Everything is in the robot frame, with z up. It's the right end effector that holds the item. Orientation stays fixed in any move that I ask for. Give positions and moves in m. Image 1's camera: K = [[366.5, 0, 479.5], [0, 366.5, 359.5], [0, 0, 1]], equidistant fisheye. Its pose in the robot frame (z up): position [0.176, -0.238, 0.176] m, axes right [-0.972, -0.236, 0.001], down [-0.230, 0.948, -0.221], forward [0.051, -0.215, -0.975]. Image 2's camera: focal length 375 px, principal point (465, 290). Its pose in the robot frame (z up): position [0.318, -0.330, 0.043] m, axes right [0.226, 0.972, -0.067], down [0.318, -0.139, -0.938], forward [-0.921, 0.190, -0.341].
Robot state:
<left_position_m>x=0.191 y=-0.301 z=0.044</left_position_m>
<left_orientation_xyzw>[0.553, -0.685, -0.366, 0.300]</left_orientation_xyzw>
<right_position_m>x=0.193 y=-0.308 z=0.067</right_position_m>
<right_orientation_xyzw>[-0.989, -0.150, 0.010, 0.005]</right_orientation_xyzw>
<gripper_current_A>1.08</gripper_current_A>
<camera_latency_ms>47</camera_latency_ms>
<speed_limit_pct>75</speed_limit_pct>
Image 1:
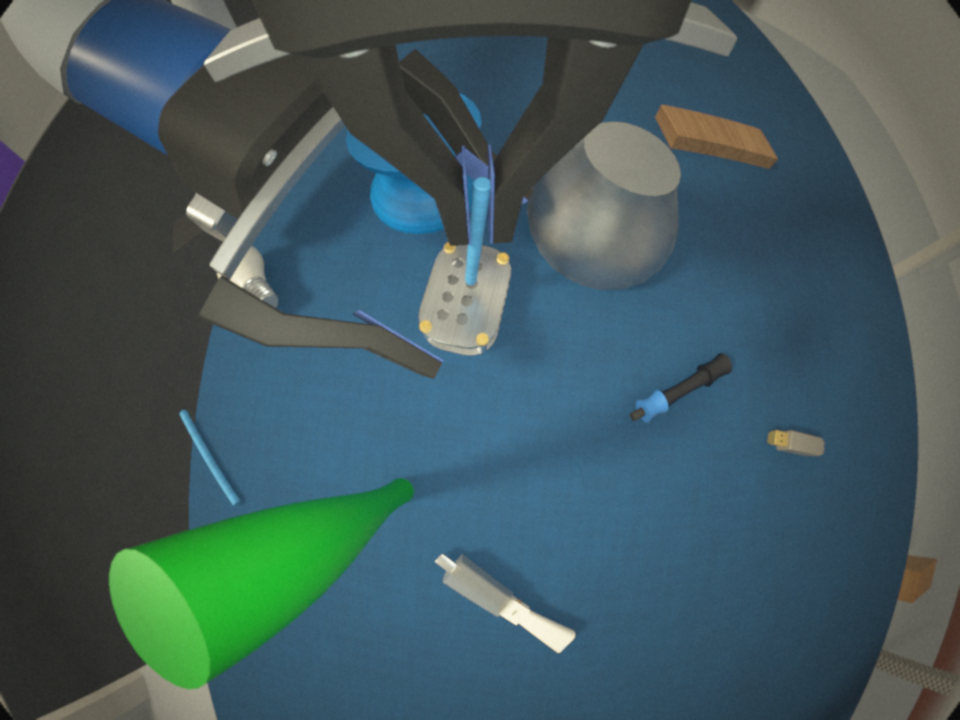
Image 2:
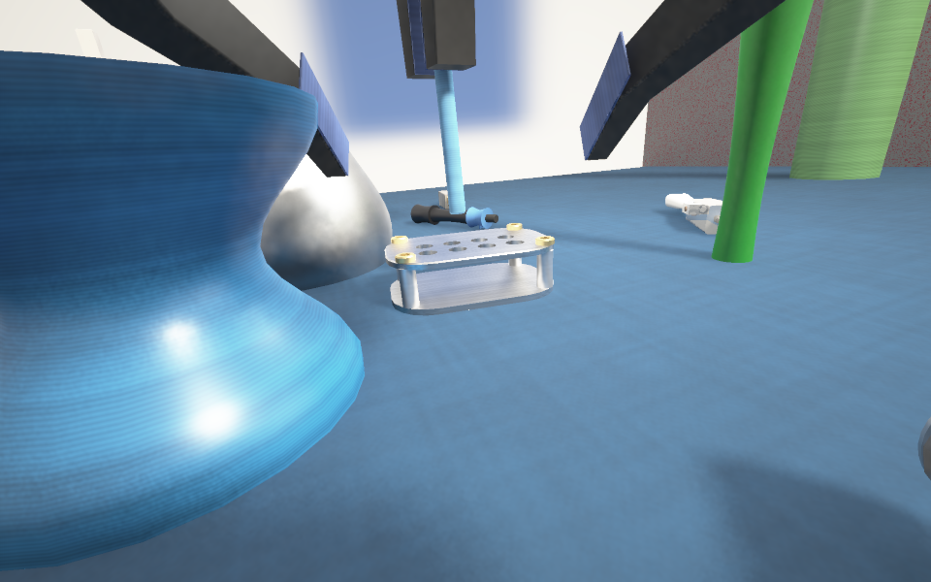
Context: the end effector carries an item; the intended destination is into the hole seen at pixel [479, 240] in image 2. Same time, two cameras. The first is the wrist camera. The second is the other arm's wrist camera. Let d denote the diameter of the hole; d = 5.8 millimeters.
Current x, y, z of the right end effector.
x=0.193 y=-0.308 z=0.067
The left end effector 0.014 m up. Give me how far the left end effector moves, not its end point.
x=0.000 y=0.000 z=0.014
